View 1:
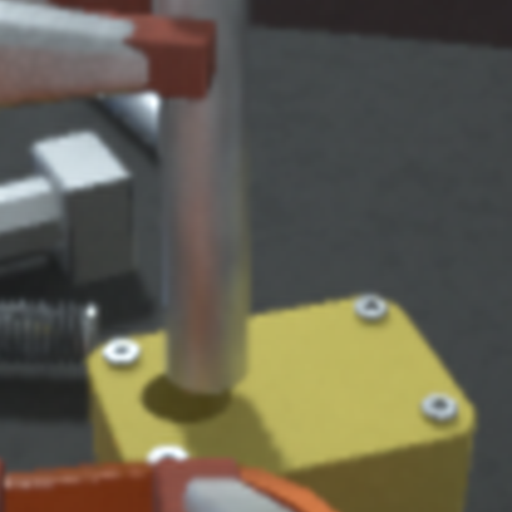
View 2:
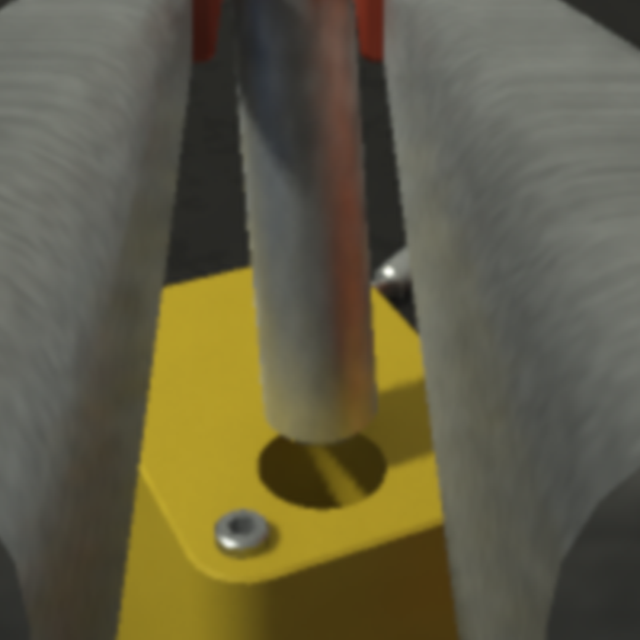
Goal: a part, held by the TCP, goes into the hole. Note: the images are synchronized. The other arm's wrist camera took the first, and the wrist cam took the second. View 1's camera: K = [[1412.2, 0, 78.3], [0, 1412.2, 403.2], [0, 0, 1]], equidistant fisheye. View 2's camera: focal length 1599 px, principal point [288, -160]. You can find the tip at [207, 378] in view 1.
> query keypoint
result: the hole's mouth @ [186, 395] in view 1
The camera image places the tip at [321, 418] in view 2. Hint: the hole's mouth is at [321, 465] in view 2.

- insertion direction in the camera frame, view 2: [0.00, 0.96, 0.28]
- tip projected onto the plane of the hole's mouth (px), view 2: [321, 446]
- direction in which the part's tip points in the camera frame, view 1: [0.06, 0.84, 0.54]
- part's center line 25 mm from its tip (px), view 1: [205, 221]

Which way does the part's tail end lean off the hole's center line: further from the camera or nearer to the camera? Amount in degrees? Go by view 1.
further, 4 degrees
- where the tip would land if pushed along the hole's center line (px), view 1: [207, 397]

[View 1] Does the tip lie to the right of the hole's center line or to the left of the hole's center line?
right
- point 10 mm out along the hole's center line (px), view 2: [322, 381]
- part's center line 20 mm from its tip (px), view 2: [309, 248]
